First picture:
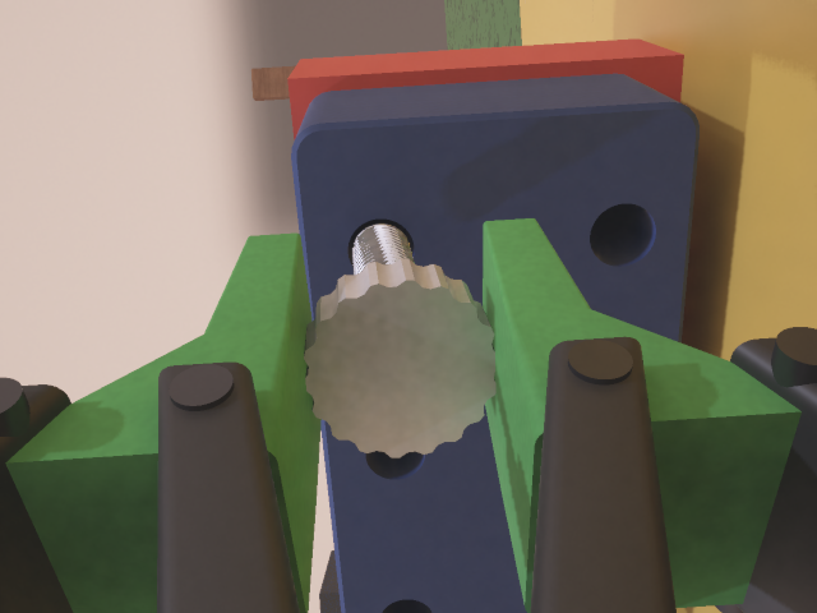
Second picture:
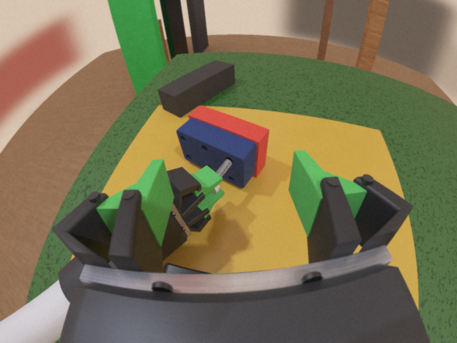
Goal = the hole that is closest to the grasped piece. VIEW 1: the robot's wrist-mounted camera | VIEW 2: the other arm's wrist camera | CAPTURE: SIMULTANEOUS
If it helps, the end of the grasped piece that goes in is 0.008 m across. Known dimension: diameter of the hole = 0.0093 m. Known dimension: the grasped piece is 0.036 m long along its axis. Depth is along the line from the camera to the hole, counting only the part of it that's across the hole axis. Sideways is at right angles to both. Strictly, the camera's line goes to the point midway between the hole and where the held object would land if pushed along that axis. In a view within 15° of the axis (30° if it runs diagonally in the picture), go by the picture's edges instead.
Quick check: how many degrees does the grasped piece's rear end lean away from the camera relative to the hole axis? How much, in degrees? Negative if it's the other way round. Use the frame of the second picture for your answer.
2.3
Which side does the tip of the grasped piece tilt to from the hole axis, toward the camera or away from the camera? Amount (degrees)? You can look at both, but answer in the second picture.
Toward, 2.3°
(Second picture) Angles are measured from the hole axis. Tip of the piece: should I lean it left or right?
Right.
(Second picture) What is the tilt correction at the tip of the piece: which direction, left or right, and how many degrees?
Right, 1.7°
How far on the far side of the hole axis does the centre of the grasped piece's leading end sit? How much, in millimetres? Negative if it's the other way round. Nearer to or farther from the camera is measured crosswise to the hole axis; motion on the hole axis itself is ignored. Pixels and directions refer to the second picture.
0
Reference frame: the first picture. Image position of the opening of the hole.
(381,250)
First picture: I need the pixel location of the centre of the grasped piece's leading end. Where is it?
(381,250)
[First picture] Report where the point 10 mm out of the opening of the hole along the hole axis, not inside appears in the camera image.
(381,277)
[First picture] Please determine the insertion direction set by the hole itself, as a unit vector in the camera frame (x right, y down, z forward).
[-0.03, -0.40, 0.92]
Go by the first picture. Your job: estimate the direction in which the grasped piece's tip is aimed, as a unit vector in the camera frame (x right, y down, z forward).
[-0.08, -0.38, 0.92]
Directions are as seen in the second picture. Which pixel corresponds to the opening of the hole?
(229,160)
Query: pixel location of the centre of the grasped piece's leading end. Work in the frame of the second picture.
(228,161)
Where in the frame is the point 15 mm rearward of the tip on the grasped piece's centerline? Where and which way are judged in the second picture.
(220,172)
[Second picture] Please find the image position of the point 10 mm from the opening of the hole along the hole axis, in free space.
(223,166)
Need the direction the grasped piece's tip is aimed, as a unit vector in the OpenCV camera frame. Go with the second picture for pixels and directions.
[0.54, -0.71, 0.45]
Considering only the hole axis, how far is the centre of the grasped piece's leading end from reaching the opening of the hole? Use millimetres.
2 mm
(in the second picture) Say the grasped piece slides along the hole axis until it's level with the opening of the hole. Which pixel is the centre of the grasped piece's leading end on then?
(230,160)
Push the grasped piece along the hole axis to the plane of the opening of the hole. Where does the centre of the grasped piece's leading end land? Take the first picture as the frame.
(380,244)
